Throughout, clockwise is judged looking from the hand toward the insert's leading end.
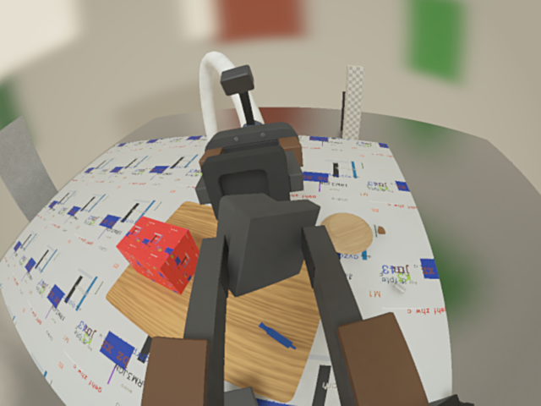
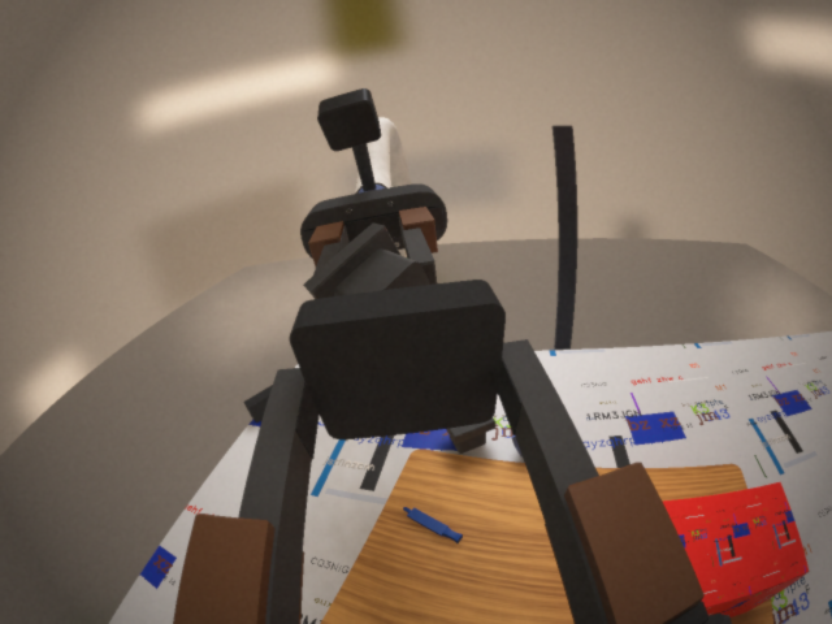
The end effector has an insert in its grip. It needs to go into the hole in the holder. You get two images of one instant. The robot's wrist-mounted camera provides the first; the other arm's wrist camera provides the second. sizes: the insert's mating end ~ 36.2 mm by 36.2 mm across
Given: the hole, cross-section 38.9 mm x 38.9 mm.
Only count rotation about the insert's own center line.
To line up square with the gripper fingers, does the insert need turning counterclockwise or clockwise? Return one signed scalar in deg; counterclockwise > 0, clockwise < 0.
+20

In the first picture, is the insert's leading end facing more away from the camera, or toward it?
Away

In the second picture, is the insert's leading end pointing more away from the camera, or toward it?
Toward
